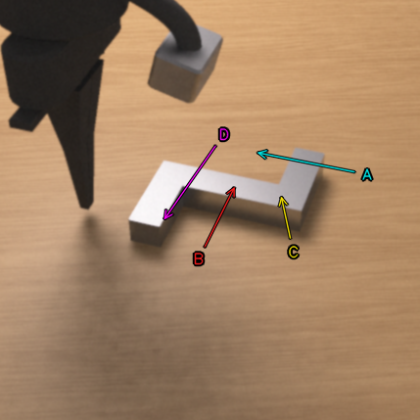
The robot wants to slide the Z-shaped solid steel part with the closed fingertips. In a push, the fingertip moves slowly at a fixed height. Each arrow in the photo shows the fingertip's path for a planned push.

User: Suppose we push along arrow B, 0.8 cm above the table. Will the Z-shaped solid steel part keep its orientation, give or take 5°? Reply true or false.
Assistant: true
